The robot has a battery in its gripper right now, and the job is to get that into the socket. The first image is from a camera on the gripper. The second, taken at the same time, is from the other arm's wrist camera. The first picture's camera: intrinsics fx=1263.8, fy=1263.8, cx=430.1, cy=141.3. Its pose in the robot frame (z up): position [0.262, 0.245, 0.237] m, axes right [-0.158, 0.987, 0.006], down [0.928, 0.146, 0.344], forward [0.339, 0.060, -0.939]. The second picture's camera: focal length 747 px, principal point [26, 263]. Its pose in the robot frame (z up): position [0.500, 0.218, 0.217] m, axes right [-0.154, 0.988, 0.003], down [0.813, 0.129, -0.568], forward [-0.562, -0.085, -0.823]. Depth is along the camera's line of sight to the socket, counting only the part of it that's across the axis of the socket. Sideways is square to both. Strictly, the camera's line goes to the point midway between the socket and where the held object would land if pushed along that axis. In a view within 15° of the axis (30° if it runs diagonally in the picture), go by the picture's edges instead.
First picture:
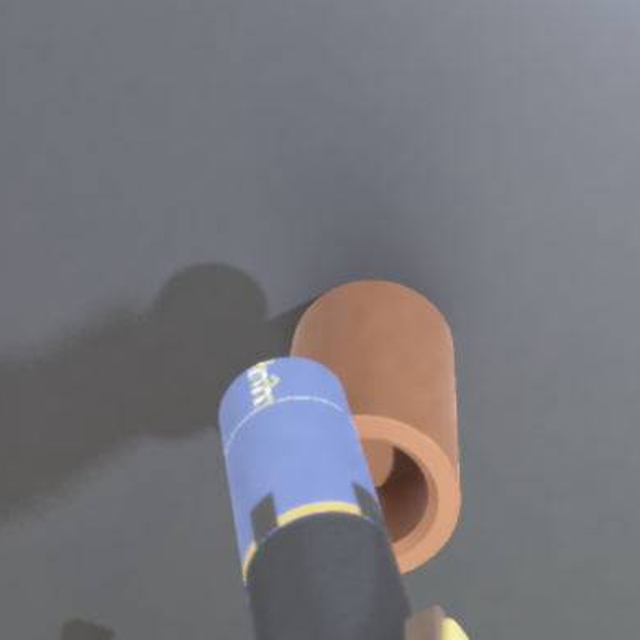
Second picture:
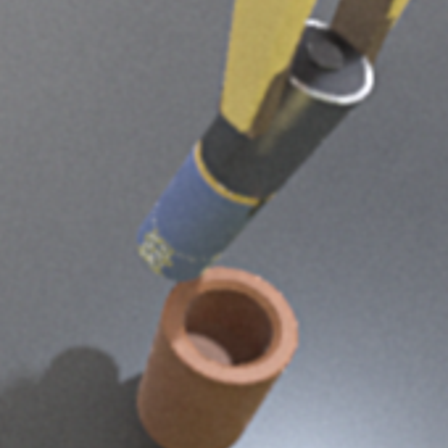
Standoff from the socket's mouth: 3.7 mm
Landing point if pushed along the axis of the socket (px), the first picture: [284, 397]
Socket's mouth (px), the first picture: [362, 501]
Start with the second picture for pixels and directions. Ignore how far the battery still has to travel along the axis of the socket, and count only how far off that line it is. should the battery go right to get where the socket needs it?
yes
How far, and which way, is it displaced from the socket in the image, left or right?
19.9 mm left
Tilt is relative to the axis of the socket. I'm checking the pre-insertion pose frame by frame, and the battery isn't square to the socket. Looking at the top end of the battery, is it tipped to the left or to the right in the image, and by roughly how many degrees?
To the right, about 14°
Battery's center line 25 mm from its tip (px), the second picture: [215, 194]
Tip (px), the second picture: [173, 247]
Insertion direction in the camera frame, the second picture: [0.00, 0.57, 0.82]
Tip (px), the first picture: [282, 409]
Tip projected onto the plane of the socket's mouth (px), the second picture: [171, 255]
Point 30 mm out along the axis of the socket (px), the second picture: [260, 254]
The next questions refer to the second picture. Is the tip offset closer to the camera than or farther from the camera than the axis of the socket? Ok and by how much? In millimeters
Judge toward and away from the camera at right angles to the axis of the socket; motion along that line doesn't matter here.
14.0 mm farther
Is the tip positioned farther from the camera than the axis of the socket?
Yes
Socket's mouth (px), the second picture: [229, 322]
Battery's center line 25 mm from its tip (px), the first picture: [305, 508]
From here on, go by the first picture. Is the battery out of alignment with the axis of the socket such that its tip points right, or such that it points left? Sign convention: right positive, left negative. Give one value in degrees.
-14
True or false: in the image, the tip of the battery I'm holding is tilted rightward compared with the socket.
False
